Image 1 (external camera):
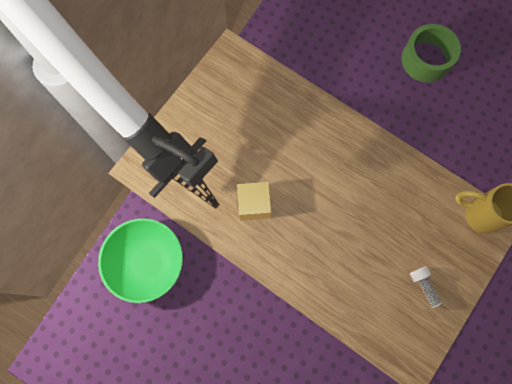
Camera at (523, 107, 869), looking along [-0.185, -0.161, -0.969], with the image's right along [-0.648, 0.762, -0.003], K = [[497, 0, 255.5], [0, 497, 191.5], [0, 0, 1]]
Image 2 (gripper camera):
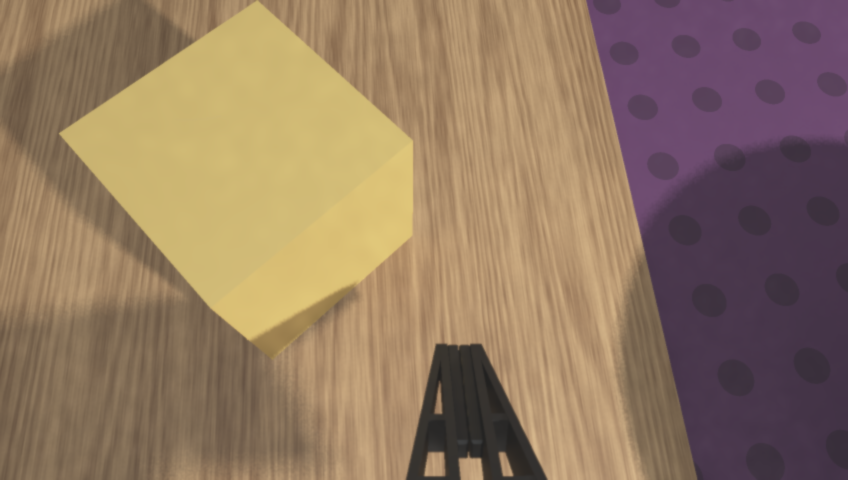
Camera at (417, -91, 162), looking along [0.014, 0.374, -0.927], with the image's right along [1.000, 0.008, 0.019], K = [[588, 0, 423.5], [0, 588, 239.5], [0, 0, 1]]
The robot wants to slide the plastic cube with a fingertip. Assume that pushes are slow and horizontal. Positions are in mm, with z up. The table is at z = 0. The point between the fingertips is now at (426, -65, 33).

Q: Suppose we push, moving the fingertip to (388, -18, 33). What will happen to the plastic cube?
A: It slides, and turns counterclockwise by about 20° (seen from above).
